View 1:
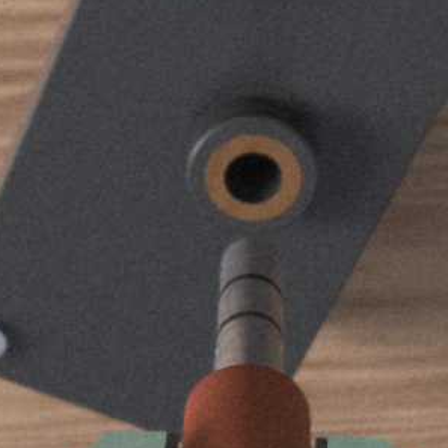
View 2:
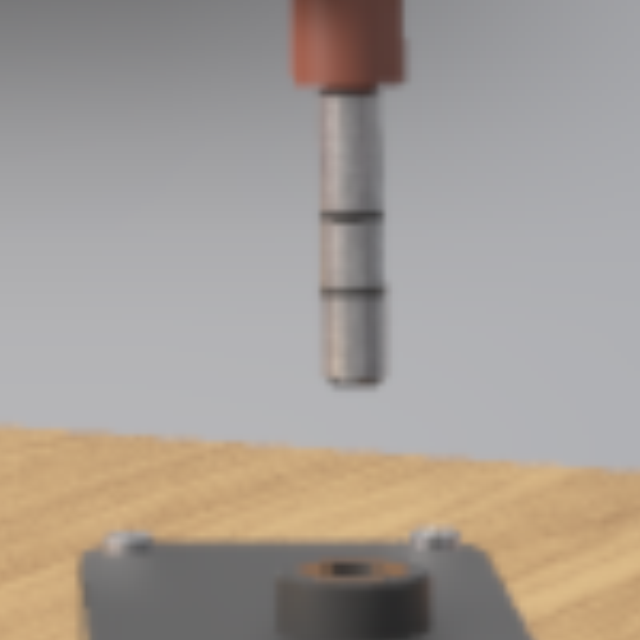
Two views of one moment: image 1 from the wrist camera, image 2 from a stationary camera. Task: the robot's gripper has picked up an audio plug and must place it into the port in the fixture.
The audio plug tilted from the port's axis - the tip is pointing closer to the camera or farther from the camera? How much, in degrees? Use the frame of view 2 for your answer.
2° closer

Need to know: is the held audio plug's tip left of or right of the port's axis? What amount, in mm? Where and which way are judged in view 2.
0.2 mm right

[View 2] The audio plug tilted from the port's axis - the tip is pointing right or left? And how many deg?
1° right
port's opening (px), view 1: [253, 178]
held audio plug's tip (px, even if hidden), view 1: [252, 260]
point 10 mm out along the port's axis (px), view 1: [251, 219]
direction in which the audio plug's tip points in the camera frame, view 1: [0.00, -0.43, 0.90]
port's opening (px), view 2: [353, 569]
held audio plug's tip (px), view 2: [355, 385]
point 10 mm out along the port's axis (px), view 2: [353, 471]
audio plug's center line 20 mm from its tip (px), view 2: [351, 184]
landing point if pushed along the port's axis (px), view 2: [355, 570]
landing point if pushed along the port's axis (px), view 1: [254, 179]
